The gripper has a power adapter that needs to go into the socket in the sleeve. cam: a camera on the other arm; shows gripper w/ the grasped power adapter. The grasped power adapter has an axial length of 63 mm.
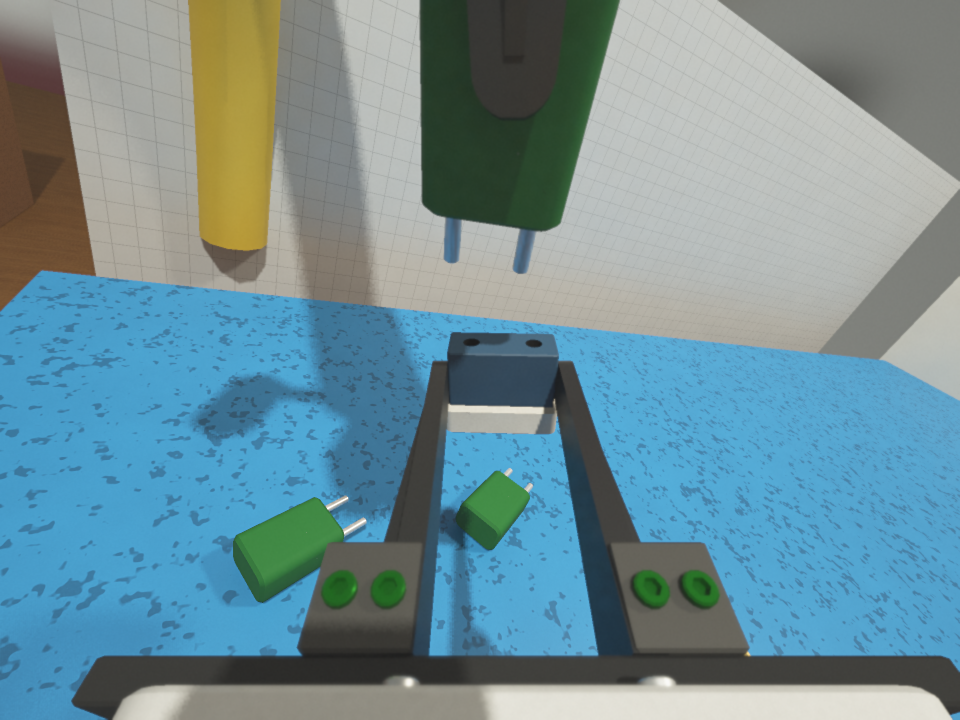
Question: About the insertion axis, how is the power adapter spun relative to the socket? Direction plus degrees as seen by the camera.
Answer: CW 4°
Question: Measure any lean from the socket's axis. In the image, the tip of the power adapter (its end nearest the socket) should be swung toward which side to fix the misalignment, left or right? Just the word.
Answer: right
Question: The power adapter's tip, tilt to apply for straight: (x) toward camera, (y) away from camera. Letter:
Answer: x
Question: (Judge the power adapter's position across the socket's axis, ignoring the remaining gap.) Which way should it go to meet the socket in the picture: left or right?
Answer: Right
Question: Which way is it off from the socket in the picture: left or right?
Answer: Left
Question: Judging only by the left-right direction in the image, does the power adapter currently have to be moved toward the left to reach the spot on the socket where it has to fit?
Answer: No
